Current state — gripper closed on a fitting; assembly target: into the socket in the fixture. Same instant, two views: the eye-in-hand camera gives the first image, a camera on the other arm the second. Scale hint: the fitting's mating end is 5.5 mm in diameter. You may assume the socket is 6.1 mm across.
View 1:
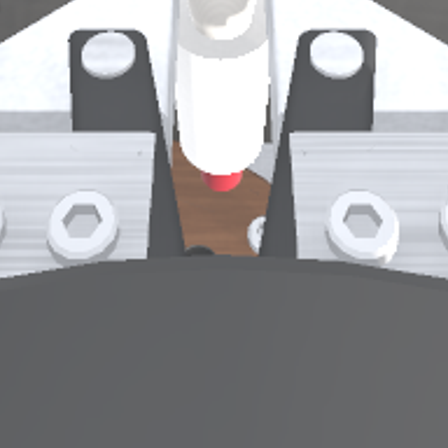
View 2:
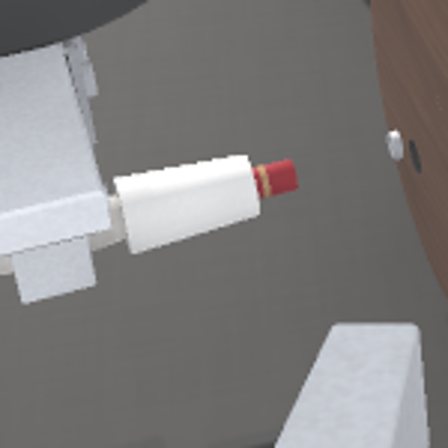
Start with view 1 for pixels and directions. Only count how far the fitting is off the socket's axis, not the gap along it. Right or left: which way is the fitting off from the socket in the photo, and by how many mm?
Right, 3.2 mm
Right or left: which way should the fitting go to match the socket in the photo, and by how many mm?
Left, 3.2 mm
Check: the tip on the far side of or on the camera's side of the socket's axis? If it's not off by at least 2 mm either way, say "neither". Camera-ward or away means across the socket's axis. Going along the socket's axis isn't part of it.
neither
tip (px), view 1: (221, 173)
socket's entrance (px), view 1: (197, 266)
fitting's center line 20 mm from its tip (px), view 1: (221, 67)
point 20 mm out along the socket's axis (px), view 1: (196, 176)
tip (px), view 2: (293, 174)
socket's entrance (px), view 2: (415, 157)
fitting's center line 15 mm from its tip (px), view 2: (206, 196)
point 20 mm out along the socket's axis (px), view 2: (303, 184)
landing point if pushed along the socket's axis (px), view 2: (409, 146)
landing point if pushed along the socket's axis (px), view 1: (220, 267)
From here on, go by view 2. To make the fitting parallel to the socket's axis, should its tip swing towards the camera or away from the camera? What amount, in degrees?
0 degrees
